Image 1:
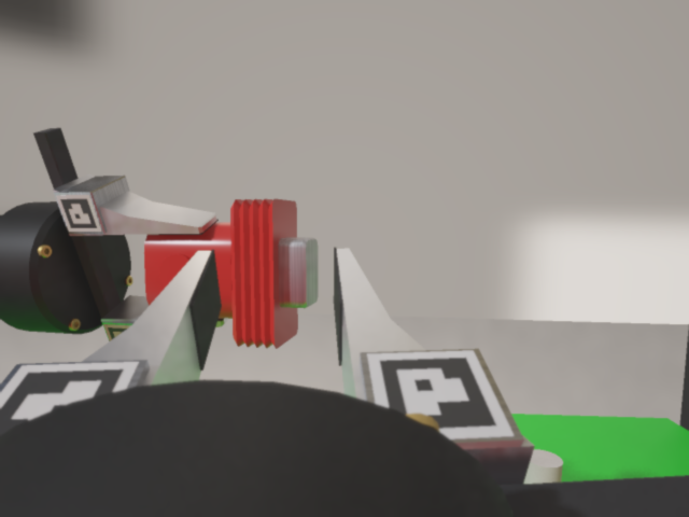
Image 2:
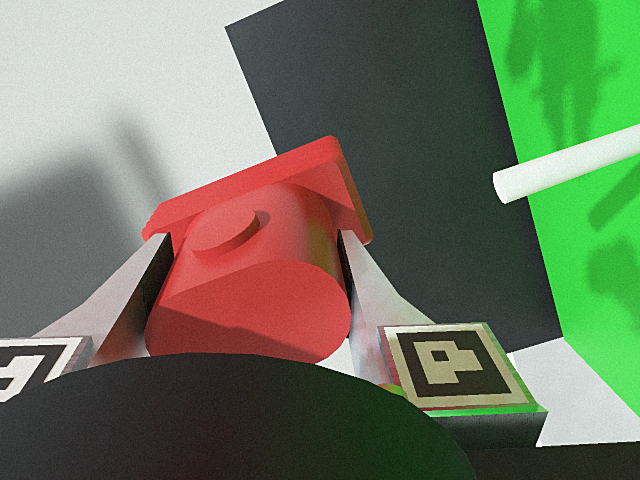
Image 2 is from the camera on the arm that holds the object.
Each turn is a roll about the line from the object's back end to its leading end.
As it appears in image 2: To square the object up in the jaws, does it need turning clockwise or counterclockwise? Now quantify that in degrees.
Clockwise, 22.0°
